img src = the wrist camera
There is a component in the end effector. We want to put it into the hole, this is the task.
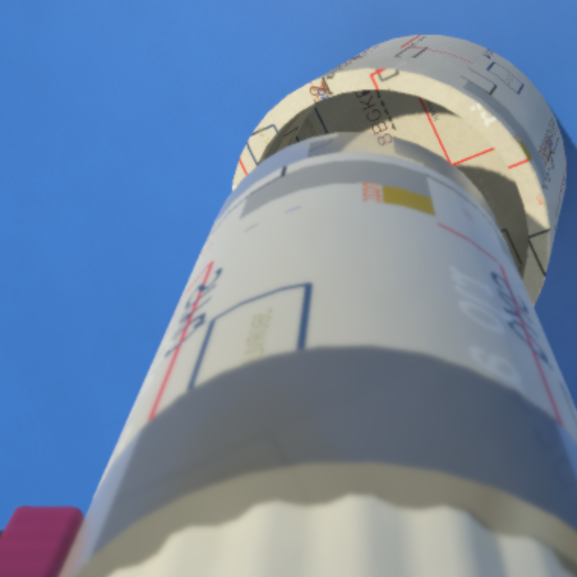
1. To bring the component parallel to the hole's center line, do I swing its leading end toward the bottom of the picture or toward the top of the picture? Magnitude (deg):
0 degrees
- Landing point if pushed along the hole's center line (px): (374, 248)
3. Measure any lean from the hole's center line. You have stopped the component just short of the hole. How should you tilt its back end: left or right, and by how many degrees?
Left, 16°
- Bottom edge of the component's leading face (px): (355, 397)
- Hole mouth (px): (381, 231)
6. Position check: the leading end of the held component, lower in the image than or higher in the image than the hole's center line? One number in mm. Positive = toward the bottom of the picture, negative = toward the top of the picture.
+3.7
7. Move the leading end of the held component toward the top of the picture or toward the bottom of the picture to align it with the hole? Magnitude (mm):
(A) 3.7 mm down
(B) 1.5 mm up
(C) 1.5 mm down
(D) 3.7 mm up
D
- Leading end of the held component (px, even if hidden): (355, 273)
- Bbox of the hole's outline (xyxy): [248, 89, 528, 363]
